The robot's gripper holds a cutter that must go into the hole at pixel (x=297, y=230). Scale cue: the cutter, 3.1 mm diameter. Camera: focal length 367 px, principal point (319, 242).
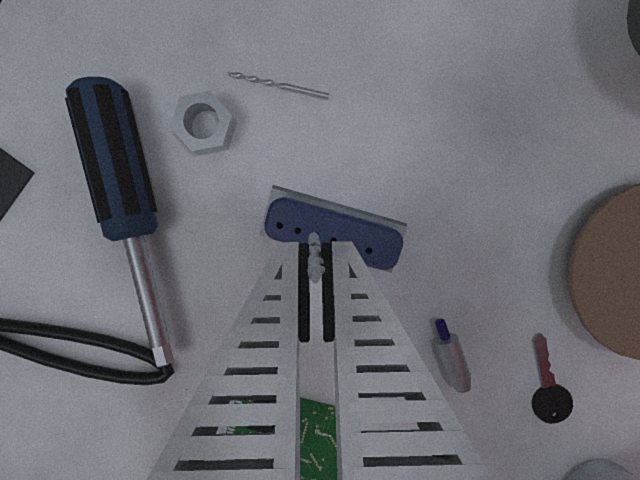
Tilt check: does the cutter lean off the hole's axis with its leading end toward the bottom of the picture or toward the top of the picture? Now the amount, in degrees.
Down, 1 degree
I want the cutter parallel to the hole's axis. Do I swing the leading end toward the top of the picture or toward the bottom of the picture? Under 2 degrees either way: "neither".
neither
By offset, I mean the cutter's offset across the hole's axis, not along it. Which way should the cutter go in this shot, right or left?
It should go left.
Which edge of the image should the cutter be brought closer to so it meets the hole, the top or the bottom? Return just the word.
bottom
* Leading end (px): (313, 237)
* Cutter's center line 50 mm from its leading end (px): (316, 273)
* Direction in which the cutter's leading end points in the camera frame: [-0.02, -0.14, 0.99]
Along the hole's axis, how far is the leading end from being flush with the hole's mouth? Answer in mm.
Unclear when looking along the axis: roughly 53 to 72 mm. A side view would help.
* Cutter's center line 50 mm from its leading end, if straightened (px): (313, 279)
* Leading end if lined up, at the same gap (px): (288, 257)
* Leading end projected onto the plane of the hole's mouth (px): (313, 217)
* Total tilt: 1 degree
